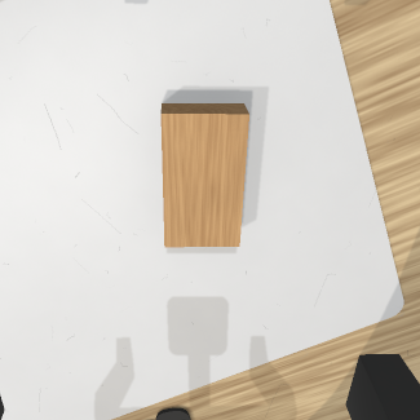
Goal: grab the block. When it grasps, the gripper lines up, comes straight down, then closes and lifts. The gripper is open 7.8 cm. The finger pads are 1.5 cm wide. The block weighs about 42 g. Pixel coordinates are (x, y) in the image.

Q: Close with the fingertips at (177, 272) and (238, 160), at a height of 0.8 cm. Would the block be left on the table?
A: Yes.
